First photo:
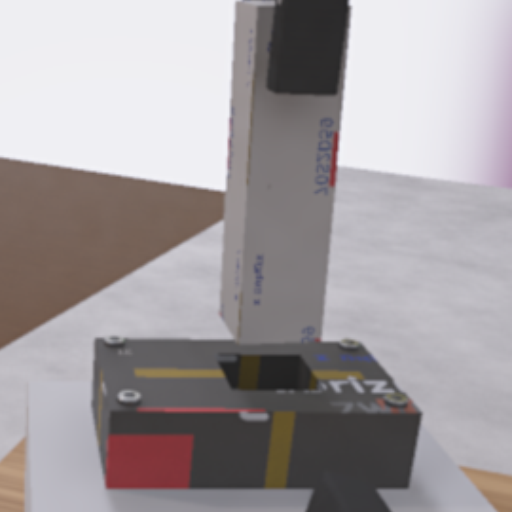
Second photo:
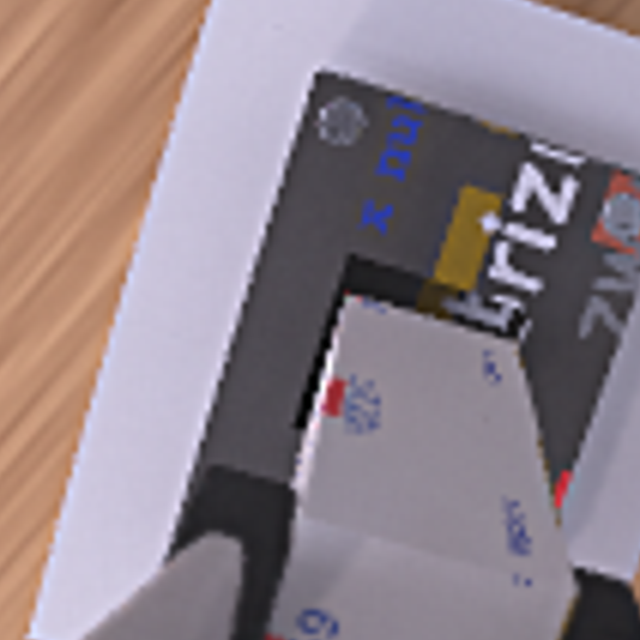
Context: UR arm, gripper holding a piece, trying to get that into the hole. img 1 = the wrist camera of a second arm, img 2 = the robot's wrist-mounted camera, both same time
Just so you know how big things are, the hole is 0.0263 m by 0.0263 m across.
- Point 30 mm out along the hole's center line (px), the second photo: (408, 420)
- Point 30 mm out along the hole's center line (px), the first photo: (279, 270)
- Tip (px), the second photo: (407, 399)
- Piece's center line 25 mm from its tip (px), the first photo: (274, 240)
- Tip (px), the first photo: (268, 327)
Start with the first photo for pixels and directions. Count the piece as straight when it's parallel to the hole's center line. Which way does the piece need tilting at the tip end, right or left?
Left
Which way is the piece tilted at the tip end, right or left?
Right
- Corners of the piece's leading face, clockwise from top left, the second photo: (347, 293), (516, 342), (464, 502), (299, 455)
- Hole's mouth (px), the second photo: (409, 369)
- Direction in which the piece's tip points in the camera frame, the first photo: [-0.01, 0.92, 0.39]
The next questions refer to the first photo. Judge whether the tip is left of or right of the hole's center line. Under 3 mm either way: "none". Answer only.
none
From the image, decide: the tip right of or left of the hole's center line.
Left
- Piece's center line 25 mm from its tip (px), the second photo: (405, 457)
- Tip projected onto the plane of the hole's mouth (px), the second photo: (407, 378)
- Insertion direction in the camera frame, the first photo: [-0.05, 0.93, 0.38]
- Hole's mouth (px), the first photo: (267, 371)
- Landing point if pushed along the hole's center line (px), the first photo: (263, 371)
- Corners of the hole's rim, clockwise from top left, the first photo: (213, 353), (300, 354), (325, 390), (231, 390)
